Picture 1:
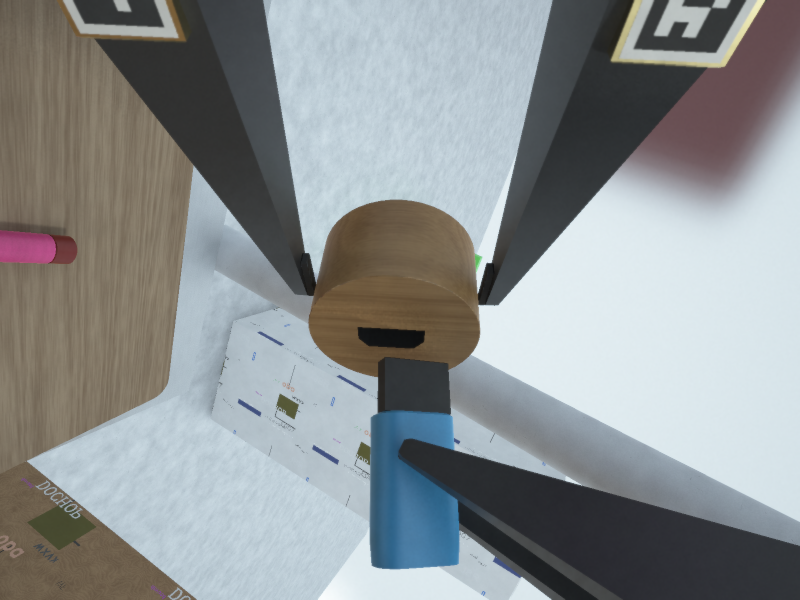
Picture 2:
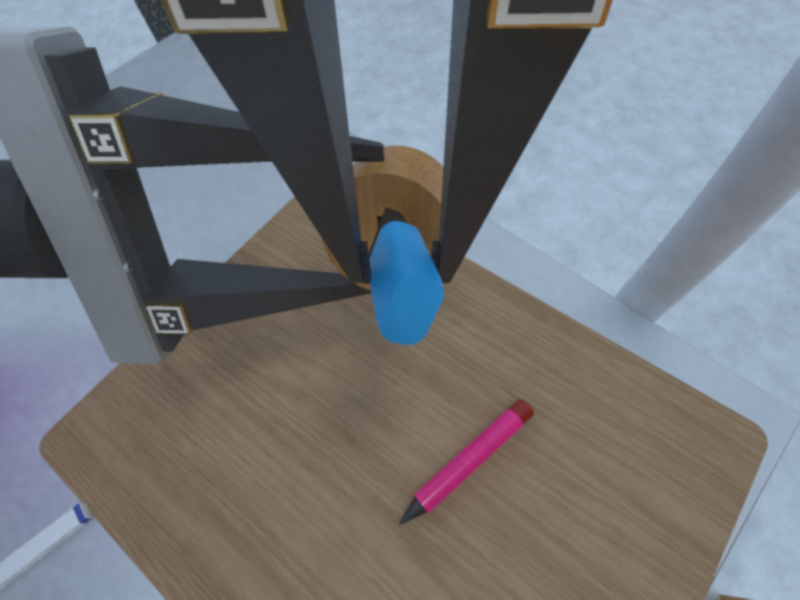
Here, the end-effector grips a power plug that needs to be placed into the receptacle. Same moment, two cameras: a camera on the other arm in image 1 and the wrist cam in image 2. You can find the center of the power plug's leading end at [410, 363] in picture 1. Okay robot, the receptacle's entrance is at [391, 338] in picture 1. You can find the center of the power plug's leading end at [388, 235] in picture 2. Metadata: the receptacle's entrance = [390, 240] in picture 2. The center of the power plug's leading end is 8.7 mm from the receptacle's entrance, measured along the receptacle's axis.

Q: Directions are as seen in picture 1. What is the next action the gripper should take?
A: Tilt the power plug's tail end 4° left and 17° towards the camera, pivoting on its tip. Roll it 21° counterclockwise, as seen from its tail end. Move the power plug 6.7 mm left and 0.8 mm towards the camera. Then push it straight in.
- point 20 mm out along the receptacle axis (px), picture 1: [386, 393]
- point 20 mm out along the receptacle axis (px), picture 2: [381, 265]
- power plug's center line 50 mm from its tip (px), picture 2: [408, 302]
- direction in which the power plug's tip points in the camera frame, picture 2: [-0.14, -0.51, 0.85]
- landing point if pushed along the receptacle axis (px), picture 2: [392, 225]
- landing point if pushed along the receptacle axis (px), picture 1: [411, 341]
